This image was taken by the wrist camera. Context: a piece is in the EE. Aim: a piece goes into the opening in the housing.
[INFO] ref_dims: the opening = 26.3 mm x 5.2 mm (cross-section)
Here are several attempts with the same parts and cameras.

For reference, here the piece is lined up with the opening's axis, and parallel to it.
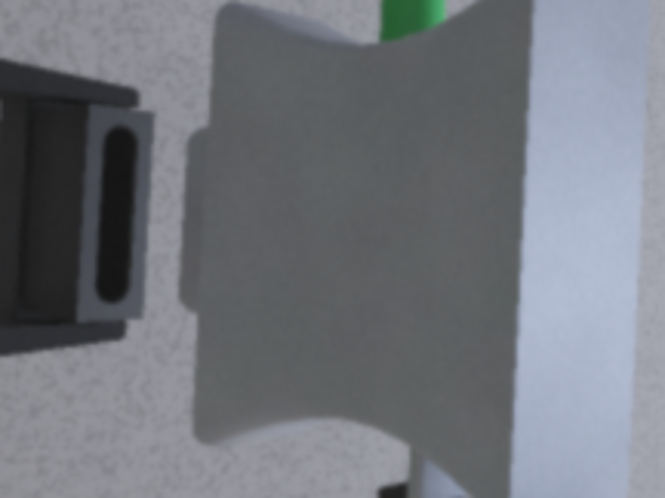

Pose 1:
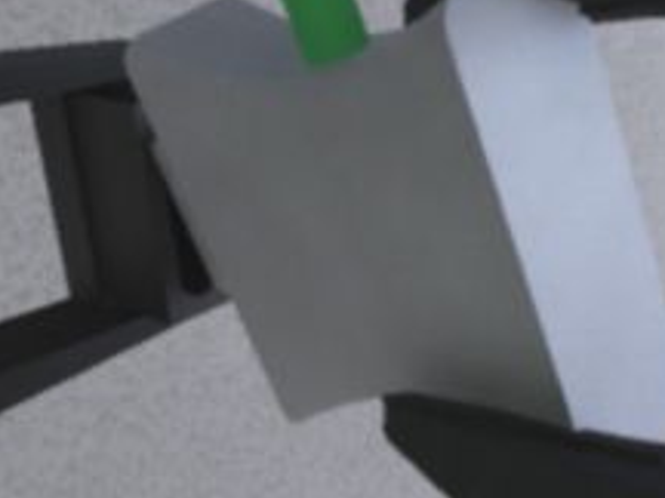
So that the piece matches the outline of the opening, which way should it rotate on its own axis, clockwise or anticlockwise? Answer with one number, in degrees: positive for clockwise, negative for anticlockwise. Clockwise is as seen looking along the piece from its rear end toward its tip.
12
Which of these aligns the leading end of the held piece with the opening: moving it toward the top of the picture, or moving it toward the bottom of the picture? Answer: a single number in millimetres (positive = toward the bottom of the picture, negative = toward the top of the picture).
-0.1
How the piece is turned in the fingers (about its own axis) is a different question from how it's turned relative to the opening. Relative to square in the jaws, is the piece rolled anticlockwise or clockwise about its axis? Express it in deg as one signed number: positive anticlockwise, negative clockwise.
31
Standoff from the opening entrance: 2.0 mm

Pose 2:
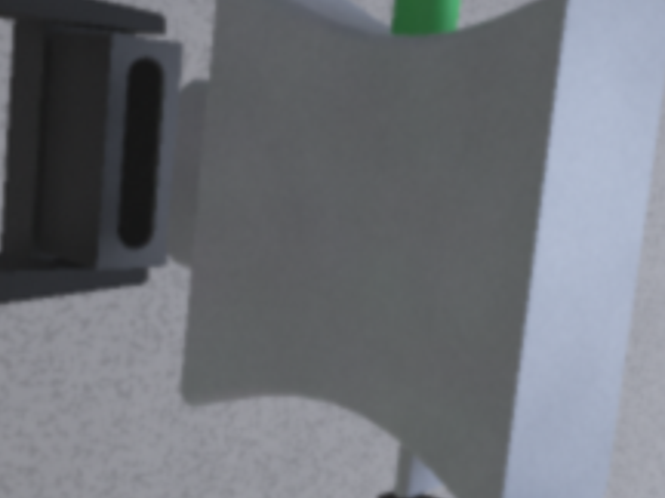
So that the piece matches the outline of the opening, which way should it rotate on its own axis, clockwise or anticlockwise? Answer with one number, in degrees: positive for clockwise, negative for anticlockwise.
1
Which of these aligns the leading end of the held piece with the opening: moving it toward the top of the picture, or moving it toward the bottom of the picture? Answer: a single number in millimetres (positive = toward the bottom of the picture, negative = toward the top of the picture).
-1.4
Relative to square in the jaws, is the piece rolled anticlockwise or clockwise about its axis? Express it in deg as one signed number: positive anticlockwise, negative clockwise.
4
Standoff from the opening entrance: 7.9 mm

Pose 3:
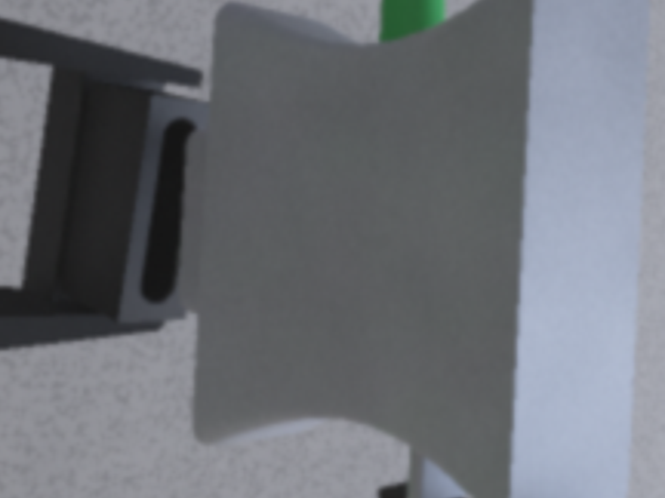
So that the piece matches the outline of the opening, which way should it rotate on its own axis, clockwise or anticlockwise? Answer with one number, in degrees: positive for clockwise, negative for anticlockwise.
0
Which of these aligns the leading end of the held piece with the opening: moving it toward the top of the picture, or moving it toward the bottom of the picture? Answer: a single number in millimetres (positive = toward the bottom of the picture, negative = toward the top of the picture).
0.2
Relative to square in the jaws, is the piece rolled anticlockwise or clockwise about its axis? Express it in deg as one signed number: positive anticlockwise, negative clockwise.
0
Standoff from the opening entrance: 6.8 mm

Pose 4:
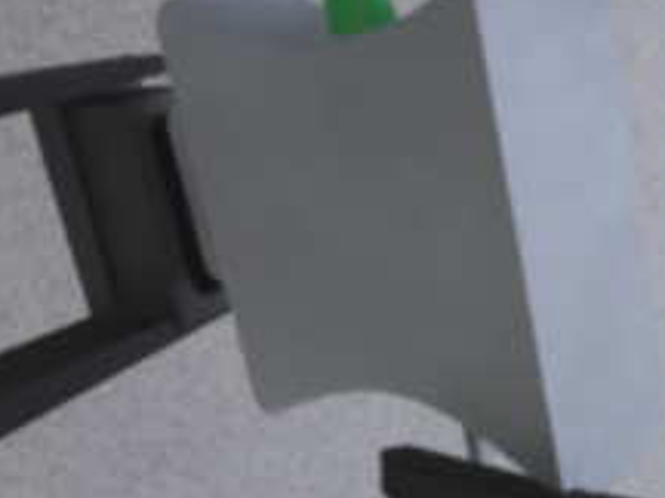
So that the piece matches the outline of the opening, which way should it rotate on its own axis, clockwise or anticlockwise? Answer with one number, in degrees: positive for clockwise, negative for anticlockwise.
1
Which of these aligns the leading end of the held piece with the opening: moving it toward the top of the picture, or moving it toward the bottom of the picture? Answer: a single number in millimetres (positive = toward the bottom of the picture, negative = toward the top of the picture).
2.0
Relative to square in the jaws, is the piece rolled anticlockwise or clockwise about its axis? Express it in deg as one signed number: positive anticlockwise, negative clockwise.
22
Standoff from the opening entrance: 2.5 mm

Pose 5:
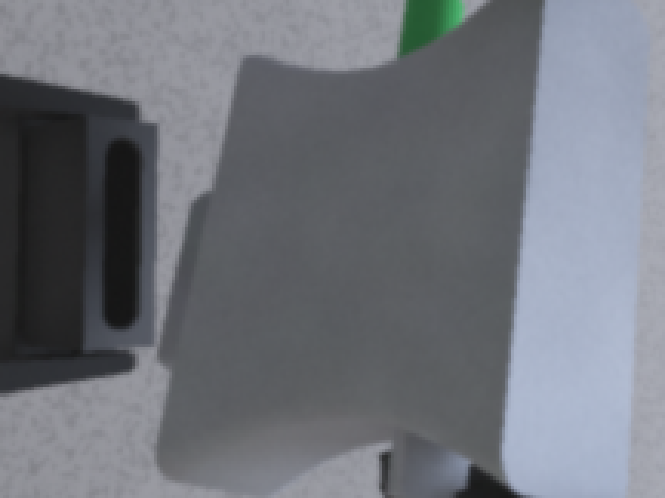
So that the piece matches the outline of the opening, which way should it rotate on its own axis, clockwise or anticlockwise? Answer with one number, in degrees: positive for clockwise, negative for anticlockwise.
-18
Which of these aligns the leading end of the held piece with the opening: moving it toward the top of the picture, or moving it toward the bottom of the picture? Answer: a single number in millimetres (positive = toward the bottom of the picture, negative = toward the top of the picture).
-6.7
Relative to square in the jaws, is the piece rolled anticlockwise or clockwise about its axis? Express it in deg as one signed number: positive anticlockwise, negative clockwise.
-18
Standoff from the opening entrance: 9.8 mm

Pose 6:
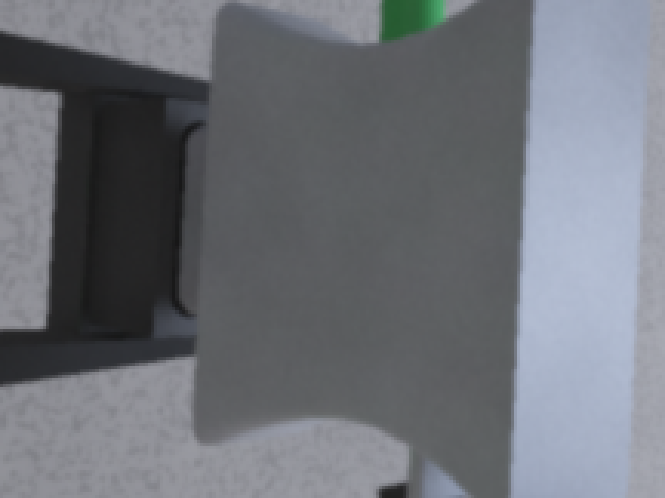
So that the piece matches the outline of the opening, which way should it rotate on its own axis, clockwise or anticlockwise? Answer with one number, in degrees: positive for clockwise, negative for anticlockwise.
0
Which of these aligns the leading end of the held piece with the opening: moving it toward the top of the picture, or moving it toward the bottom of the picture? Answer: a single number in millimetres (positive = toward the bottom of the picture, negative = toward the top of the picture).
-0.1
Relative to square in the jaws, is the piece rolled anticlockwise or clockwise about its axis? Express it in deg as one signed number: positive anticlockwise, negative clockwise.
0
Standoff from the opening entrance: 0.2 mm

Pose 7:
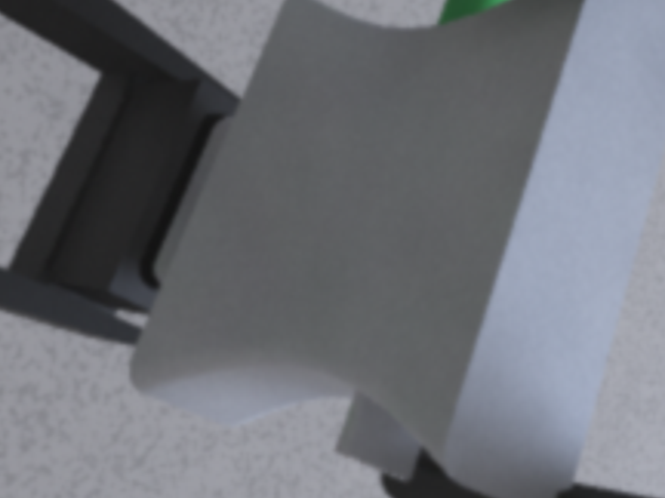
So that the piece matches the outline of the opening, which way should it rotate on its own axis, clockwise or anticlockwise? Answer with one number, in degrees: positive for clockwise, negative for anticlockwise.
0
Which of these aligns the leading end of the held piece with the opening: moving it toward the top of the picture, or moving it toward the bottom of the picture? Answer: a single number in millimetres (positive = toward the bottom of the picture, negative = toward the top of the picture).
-0.3
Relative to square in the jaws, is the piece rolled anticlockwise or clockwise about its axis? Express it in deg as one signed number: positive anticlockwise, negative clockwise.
-23
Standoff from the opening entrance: 2.1 mm
